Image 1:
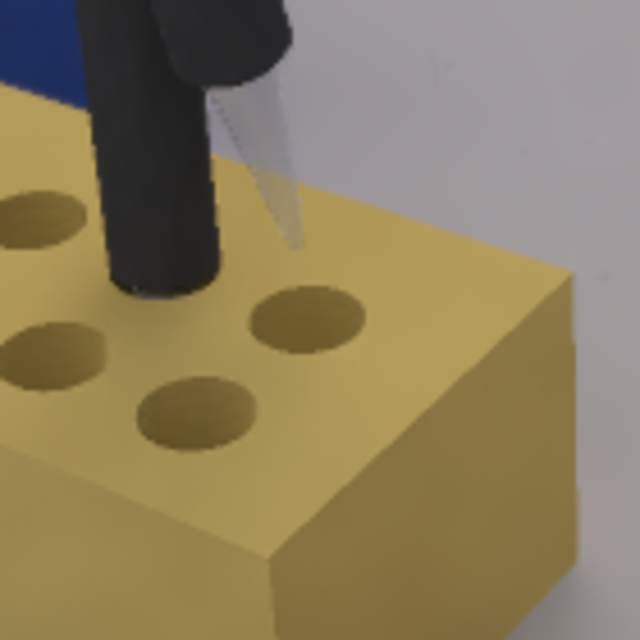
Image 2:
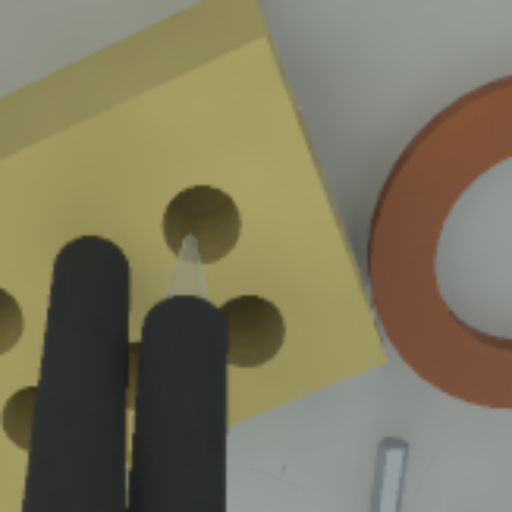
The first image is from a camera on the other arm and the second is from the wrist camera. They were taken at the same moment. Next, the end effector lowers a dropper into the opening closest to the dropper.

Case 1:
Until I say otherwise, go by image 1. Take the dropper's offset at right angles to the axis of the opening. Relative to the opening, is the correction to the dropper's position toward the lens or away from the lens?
Toward the lens

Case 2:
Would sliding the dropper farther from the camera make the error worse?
Yes

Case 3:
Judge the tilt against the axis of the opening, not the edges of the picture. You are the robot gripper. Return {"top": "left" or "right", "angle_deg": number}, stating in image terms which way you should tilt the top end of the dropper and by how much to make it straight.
{"top": "right", "angle_deg": 11}

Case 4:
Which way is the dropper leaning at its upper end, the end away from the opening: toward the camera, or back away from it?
Toward the camera

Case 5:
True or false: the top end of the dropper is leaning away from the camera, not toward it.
False

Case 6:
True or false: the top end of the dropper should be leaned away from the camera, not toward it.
True
